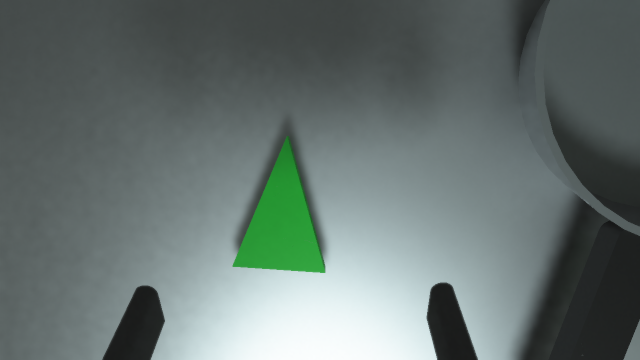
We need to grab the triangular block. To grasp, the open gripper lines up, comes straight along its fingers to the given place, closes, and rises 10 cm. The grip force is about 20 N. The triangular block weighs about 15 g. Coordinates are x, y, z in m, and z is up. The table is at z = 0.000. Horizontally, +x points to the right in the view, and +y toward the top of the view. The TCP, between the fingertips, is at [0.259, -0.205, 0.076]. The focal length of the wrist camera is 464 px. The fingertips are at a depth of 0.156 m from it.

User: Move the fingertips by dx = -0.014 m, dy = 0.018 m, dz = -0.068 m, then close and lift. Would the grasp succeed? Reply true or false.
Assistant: true
